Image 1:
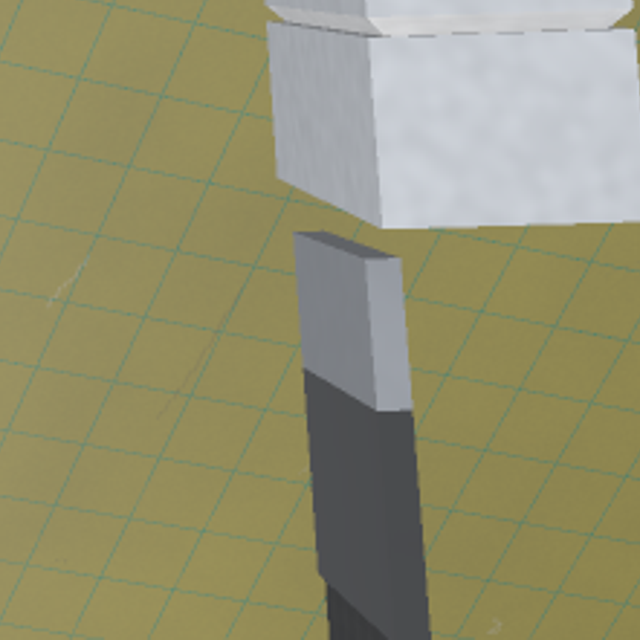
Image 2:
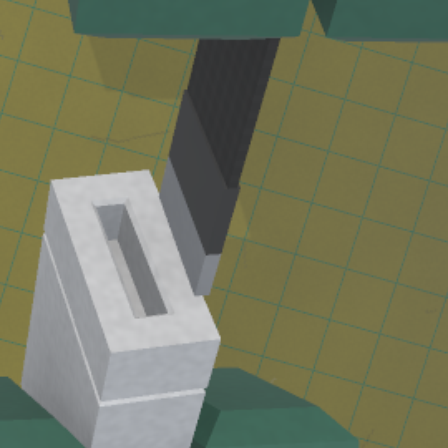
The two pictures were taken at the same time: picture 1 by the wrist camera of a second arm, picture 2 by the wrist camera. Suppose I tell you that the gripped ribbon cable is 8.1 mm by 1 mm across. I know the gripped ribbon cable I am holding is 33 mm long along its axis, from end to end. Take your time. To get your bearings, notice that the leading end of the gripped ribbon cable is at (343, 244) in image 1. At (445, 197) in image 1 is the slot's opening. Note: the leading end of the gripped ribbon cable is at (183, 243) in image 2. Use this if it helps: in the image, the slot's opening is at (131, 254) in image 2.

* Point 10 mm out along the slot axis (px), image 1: (473, 553)
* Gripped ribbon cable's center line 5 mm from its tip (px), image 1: (357, 423)
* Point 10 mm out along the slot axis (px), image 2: (153, 146)
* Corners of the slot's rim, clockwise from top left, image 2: (96, 203), (125, 200), (168, 310), (137, 314)
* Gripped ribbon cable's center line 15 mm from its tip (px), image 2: (226, 77)
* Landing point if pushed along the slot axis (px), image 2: (180, 255)
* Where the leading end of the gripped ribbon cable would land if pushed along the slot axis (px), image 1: (340, 202)

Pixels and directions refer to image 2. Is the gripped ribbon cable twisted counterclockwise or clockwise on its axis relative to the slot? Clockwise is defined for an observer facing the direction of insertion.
Clockwise

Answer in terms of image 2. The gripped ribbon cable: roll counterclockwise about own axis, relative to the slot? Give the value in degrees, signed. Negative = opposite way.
-2

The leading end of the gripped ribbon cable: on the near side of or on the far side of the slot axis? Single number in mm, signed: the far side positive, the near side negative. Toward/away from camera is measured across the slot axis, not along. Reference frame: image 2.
1.0

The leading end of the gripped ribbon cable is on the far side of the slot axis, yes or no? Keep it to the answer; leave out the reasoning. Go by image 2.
Yes

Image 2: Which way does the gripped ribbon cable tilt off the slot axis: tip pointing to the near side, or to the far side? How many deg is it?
Far side, 1 deg

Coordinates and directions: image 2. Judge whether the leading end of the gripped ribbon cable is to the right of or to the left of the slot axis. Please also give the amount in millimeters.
Right, 3.1 mm

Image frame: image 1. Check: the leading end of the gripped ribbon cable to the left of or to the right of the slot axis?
Left

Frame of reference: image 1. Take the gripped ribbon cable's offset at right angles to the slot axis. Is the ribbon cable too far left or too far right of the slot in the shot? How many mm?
Left, 3.0 mm
